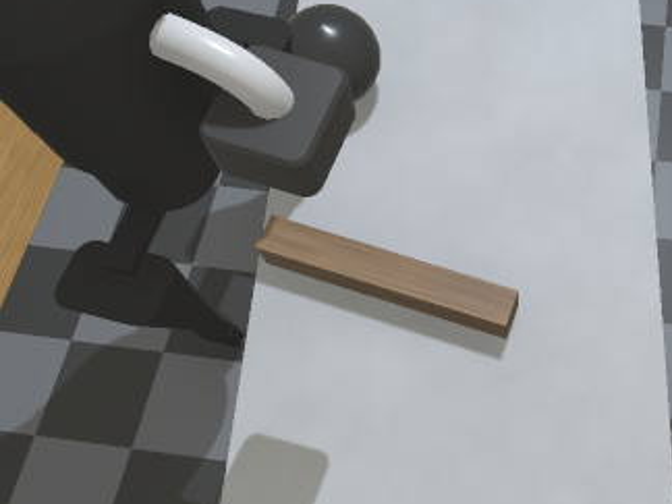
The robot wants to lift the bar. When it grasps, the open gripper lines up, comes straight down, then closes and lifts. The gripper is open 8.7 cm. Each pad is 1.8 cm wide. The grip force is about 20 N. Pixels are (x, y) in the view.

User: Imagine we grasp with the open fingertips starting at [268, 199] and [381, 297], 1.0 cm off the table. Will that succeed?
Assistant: No.
